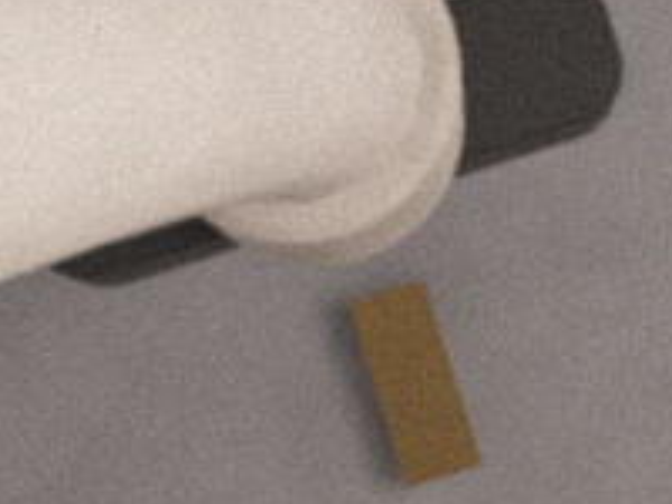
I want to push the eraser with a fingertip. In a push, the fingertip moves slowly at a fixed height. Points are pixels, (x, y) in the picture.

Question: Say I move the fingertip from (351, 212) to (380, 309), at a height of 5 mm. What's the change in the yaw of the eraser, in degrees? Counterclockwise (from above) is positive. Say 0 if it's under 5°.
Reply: 0
